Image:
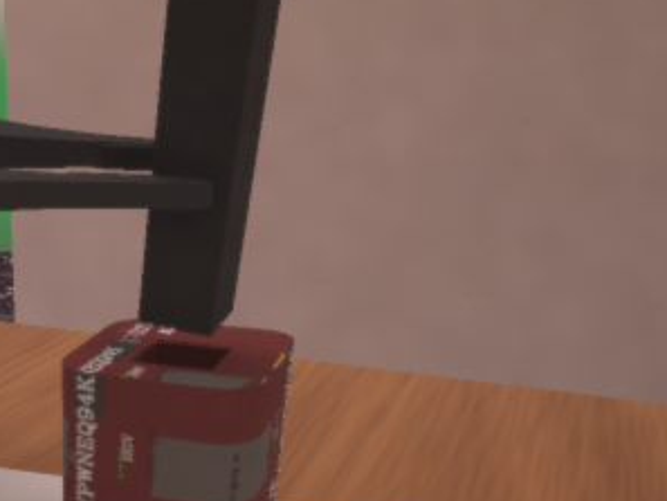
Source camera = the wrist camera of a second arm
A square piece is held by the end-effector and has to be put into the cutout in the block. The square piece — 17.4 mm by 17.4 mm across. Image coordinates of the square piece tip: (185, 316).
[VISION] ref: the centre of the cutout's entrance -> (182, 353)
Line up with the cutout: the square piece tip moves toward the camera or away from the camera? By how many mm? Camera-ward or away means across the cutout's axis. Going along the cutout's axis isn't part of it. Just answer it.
0.1 mm toward

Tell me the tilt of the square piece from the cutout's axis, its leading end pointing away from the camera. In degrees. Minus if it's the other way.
7

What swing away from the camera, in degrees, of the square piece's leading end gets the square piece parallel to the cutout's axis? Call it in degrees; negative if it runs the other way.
-7

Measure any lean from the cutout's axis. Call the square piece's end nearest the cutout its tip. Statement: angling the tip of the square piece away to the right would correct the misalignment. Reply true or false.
true

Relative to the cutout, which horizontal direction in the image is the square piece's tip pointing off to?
Left

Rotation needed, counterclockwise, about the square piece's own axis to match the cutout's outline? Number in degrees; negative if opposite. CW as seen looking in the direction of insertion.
2

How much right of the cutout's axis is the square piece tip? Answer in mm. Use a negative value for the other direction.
0.3

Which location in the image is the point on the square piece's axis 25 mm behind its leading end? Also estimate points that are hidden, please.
(199, 206)

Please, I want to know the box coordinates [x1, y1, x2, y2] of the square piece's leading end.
[137, 297, 232, 336]

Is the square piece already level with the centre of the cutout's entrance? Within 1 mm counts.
no

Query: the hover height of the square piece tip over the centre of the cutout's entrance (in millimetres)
8.9

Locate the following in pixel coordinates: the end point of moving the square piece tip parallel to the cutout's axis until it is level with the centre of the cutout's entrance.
(183, 353)
